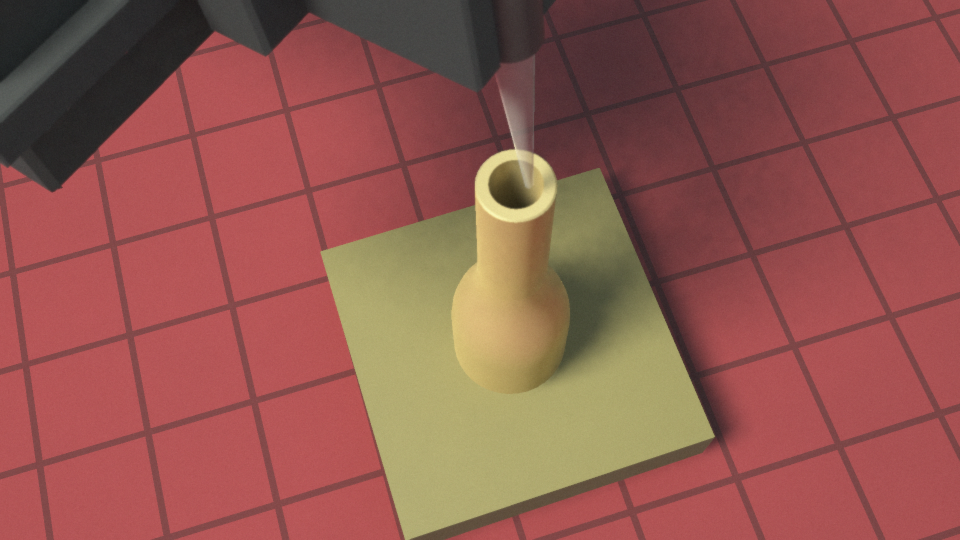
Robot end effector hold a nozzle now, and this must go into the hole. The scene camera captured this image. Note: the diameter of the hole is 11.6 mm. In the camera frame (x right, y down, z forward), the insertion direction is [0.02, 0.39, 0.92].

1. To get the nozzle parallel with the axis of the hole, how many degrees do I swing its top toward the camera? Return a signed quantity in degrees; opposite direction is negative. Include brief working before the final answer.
Lower end at [529, 185]
50 mm back along its center line: [506, 9]
If it were straight, that would be at [539, 36]
The difference has a component of 27.3 px away from the camera
At about 5.16 px/mm, that's 27.3 / 5.16 = 5.3 mm
Its top leans asin(5.3 / 50) = 6° that way, so its lower end points toward the camera
=> 6
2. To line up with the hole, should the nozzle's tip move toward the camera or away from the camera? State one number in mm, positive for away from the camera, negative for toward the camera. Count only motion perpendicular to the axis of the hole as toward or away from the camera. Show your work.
Lower end at [529, 185], hole at [516, 184]
Gap along the axis ≈ 3.7 mm
Pushed straight in, it lands at [528, 193]
Its miss has a component of 8.4 px toward the camera
Scale that way ≈ 4.3 px/mm
Offset = 8.4 / 4.3 = 2.0 mm
=> 2.0
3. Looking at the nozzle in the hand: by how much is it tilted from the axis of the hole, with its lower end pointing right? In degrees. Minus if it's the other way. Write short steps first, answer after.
Lower end at [529, 185]
50 mm back along its center line: [506, 9]
If it were straight, that would be at [539, 36]
The difference has a component of 33.7 px left
At about 6.27 px/mm, that's 33.7 / 6.27 = 5.4 mm
Its top leans asin(5.4 / 50) = 6° that way, so its lower end points right
=> 6
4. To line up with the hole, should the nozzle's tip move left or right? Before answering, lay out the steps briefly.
Lower end at [529, 185], hole at [516, 184]
Gap along the axis ≈ 3.7 mm
Pushed straight in, it lands at [528, 193]
Its miss has a component of 13.1 px right
Scale that way ≈ 4.85 px/mm
Offset = 13.1 / 4.85 = 2.7 mm
=> left
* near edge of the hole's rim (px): [514, 209]
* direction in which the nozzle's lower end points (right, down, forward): [0.12, 0.49, 0.86]
